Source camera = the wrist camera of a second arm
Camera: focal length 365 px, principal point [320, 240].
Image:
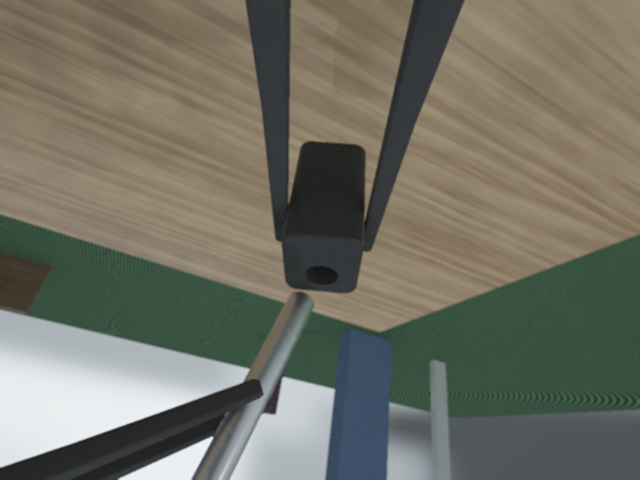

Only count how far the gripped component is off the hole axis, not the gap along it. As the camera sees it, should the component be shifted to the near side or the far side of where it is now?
the near side

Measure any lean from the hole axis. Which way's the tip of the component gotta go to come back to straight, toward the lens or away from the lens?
Away

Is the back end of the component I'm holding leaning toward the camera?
No.

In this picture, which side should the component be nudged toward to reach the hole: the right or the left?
It should be nudged toward the right.

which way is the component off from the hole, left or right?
left

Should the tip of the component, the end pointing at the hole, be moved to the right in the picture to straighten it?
No

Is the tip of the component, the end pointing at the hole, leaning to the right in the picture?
Yes

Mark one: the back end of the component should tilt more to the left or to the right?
right
